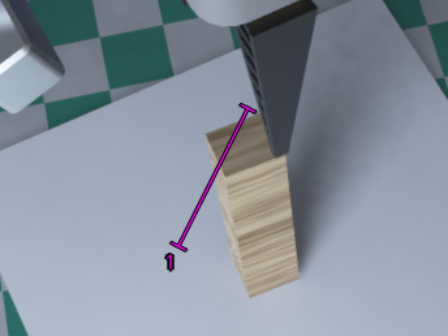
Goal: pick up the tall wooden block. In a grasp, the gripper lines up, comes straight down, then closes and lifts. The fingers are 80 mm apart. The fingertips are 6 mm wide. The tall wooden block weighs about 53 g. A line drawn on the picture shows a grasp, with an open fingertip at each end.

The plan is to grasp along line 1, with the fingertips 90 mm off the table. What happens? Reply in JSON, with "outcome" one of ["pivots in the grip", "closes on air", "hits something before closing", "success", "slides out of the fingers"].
{"outcome": "slides out of the fingers"}
